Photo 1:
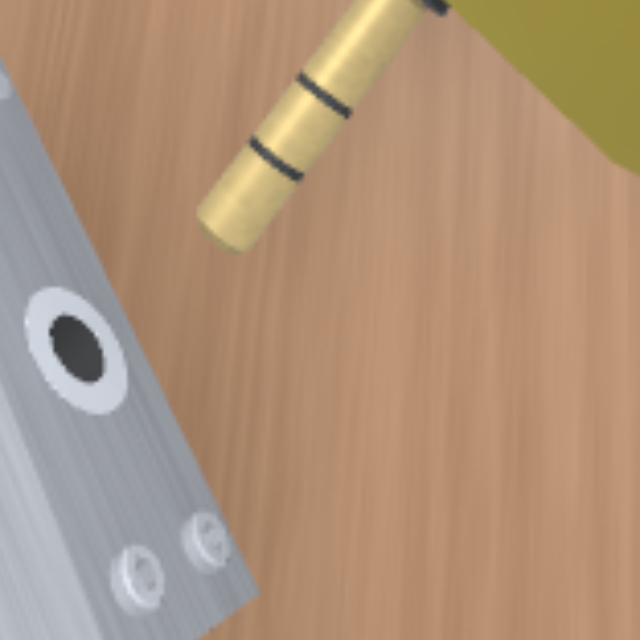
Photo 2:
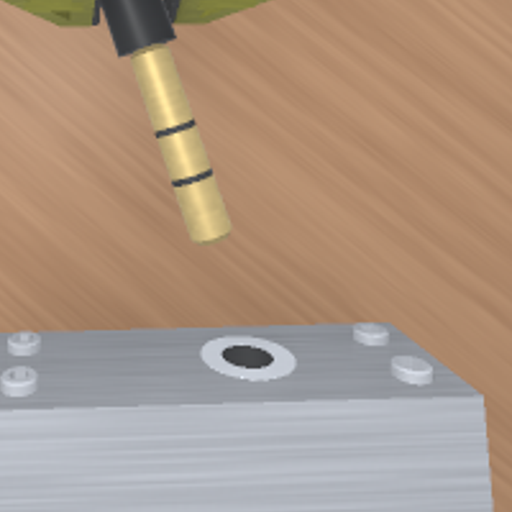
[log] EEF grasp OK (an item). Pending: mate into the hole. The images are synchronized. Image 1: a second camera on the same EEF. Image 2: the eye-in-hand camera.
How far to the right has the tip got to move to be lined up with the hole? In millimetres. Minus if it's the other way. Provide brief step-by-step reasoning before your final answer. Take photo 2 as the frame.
Tip at x=213, y=240, hole at x=247, y=356
Gap along the axis ≈ 13.1 mm
Pushed straight in, it lands at x=217, y=333
Its miss has a component of 28.9 px to the left
Scale that way ≈ 7.41 px/mm
Offset = 28.9 / 7.41 = 3.9 mm
Answer: 3.9
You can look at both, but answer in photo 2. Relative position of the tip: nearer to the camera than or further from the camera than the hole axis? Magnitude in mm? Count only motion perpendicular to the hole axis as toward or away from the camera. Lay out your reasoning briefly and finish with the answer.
Photo 2: tip at x=213, y=240, hole at x=247, y=356
Photo 1: tip at x=216, y=238, hole at x=77, y=348
Let g be the gap along the axis, d the offset away from photo 2's camera, and s the offset to the right in photo 2
s ≈ -3.9 mm
In photo 2 it looks 14.6 mm out along the axis: 0.92 g + 0.4 d + 0.01 s = 14.6
In photo 1 it looks 0.2 mm across the axis (down is positive): 0.53 d + 0.85 s = 0.2
Solving: g = 13.0 mm, d = 6.6 mm
Answer: 6.6 mm further
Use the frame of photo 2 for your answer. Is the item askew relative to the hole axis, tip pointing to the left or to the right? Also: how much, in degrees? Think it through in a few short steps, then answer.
Tip at x=213, y=240
30 mm back along its center line: x=147, y=47
If it were straight, that would be at x=205, y=37
The difference has a component of 58.4 px to the left
At about 6.53 px/mm, that's 58.4 / 6.53 = 8.9 mm
Its back end leans asin(8.9 / 30) = 17° that way, so its tip points to the right
Answer: 17 degrees right
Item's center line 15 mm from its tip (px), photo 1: x=311, y=111
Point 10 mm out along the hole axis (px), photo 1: x=161, y=281
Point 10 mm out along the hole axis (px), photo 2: x=243, y=278
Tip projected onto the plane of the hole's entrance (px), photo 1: x=115, y=320
